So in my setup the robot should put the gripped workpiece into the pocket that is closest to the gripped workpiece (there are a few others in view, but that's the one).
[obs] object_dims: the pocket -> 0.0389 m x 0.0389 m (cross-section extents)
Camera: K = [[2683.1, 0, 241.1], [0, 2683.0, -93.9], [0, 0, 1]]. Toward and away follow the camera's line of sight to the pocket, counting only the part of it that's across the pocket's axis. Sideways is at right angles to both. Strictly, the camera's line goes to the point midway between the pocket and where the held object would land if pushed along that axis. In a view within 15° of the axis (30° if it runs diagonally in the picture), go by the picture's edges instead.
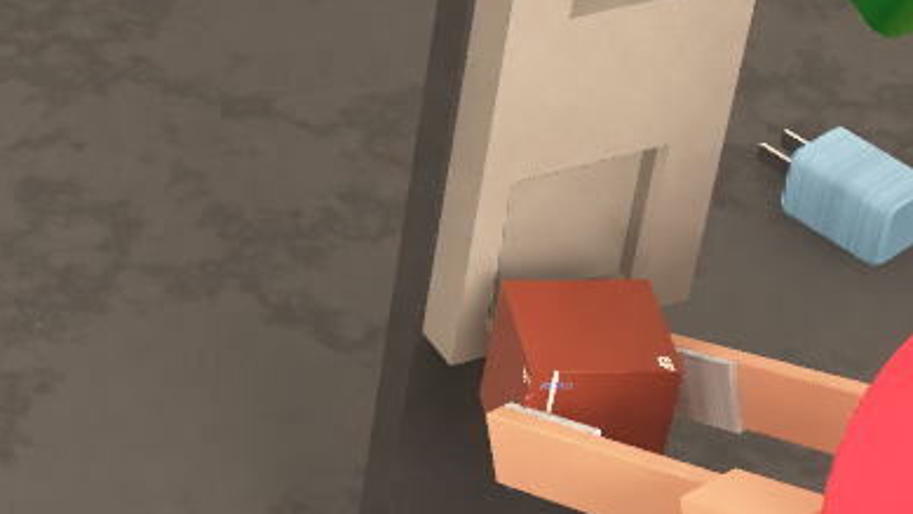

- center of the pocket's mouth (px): (577, 238)
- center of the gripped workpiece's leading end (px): (563, 337)
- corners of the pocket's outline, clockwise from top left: (517, 187), (662, 151), (633, 286), (492, 325)
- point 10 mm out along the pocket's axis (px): (601, 264)
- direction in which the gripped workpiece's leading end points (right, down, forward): [-0.12, -0.54, 0.83]
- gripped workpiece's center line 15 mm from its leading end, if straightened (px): (600, 378)

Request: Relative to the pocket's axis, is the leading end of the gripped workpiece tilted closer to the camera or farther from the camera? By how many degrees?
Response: 12 degrees farther

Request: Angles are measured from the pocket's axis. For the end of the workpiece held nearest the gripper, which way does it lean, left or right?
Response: left

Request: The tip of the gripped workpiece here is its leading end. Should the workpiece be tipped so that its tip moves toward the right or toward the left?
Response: Its tip should move toward the left.

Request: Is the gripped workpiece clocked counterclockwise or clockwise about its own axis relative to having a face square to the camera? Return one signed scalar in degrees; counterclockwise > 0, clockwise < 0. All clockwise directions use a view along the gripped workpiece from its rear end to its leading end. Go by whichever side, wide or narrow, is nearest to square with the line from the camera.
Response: -23

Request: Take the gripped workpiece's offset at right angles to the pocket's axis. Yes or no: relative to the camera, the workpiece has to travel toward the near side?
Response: Yes
